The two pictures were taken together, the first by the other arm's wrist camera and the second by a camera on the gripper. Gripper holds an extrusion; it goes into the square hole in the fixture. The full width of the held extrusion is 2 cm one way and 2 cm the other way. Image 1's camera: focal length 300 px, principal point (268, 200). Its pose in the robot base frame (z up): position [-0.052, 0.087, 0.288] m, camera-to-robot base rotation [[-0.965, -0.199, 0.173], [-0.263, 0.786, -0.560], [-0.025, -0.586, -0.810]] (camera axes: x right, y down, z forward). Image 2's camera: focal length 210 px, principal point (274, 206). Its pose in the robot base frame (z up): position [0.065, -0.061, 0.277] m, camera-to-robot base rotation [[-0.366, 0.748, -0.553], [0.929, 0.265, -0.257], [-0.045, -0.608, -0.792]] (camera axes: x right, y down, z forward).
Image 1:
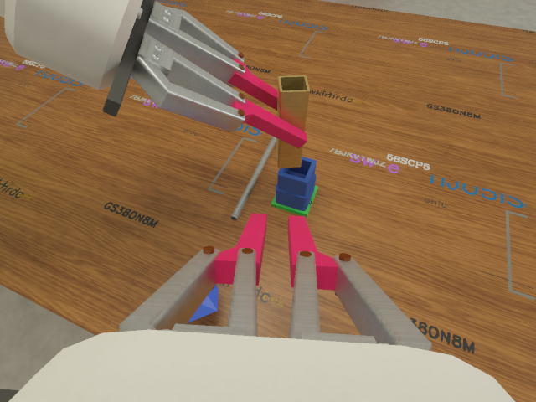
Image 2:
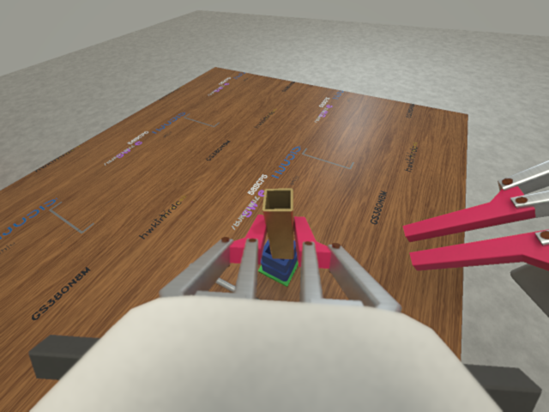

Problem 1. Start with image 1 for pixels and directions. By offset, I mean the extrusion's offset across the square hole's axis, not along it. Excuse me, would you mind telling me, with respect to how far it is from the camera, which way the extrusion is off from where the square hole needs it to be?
Too near the camera
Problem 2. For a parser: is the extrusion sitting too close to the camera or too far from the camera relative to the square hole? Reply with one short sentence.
It is too close to the camera.
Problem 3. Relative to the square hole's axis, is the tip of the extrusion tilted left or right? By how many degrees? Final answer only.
1° left
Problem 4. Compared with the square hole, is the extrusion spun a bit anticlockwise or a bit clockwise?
anticlockwise
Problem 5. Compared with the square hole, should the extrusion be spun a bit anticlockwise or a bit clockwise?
clockwise
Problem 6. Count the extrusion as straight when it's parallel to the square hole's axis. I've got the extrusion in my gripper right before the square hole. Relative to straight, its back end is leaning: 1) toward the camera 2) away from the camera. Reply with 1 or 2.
2
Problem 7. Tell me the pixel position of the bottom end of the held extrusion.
(288, 159)
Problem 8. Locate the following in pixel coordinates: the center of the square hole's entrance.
(297, 167)
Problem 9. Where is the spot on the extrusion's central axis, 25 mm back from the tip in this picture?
(289, 136)
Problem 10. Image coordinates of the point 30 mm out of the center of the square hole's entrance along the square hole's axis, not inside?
(299, 143)
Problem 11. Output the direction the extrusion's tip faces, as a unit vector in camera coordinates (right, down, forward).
[0.00, 0.61, 0.79]
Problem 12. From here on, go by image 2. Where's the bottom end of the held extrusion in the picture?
(283, 248)
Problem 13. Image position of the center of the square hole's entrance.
(279, 247)
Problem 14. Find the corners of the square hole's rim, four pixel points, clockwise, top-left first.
(274, 235), (293, 243), (283, 261), (264, 251)
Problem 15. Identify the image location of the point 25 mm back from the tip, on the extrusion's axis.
(281, 235)
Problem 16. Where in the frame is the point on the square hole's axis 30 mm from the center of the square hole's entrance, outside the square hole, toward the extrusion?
(278, 232)
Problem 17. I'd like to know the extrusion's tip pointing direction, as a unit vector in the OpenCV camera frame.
[0.08, 0.63, 0.77]
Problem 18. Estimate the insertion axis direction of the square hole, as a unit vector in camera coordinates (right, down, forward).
[0.05, 0.61, 0.79]
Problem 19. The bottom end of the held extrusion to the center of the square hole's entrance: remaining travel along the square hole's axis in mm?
16 mm
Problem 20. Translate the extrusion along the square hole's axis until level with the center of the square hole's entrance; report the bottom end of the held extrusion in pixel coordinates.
(283, 256)
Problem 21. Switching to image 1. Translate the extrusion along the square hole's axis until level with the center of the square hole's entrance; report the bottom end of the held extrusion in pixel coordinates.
(287, 171)
